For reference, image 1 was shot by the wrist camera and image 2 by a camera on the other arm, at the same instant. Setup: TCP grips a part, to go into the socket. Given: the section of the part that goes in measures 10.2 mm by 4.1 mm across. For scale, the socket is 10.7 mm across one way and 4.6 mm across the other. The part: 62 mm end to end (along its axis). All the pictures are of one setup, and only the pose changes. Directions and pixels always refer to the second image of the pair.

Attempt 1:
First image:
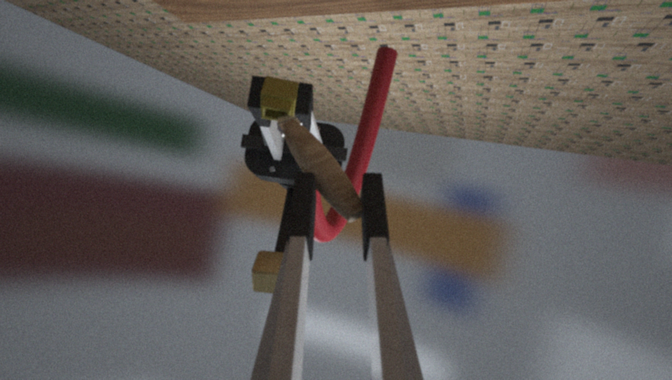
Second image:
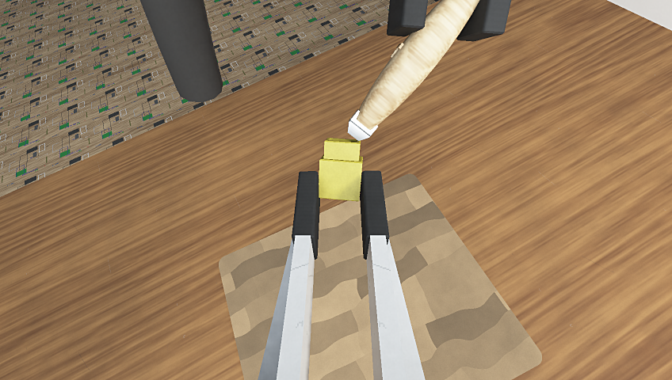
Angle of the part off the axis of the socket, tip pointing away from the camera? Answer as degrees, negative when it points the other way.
3.4

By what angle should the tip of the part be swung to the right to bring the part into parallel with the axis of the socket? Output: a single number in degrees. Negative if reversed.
34.9

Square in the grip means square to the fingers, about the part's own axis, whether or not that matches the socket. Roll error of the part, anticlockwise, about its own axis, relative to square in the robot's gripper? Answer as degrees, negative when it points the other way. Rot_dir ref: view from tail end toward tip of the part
-9.9

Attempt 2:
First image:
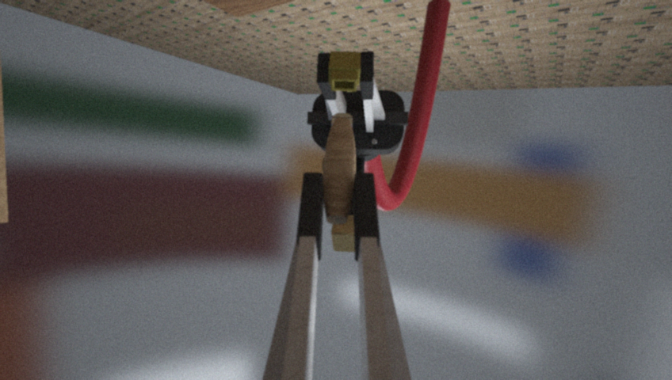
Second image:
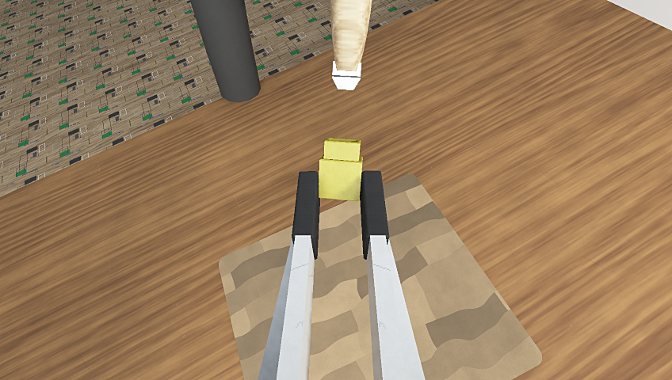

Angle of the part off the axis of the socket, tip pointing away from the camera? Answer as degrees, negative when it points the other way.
-2.3

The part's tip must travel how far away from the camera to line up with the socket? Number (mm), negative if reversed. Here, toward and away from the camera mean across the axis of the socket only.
3.5

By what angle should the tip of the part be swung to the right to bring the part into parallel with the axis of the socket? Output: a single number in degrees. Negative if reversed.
0.2

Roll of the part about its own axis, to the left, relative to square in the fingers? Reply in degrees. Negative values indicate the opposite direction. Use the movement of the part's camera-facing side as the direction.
0.0
